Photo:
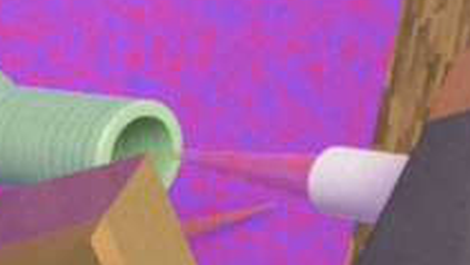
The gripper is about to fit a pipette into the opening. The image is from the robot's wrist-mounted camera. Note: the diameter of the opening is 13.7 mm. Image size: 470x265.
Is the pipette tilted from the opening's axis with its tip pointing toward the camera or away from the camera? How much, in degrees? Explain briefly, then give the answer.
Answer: If it were straight, the pipette would be seen about 43° from end-on
It's seen about 32° from end-on
Its back end leans 43 - 32 = 11° toward the camera, so its tip points away from the camera
So: Away, 11 deg
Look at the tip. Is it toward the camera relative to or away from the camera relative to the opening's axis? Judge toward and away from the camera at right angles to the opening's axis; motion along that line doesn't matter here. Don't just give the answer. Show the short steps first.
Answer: Tip at x=173, y=154, opening at x=142, y=155
Gap along the axis ≈ 10.4 mm
Pushed straight in, it lands at x=130, y=148
Its miss has a component of 13.3 px toward the camera
Scale that way ≈ 4.48 px/mm
Offset = 13.3 / 4.48 = 3.0 mm
So: Toward
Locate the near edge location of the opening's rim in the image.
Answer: x=111, y=150
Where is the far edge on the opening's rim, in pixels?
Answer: x=171, y=159
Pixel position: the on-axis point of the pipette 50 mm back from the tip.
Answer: x=364, y=185
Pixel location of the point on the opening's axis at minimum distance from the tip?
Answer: x=184, y=161
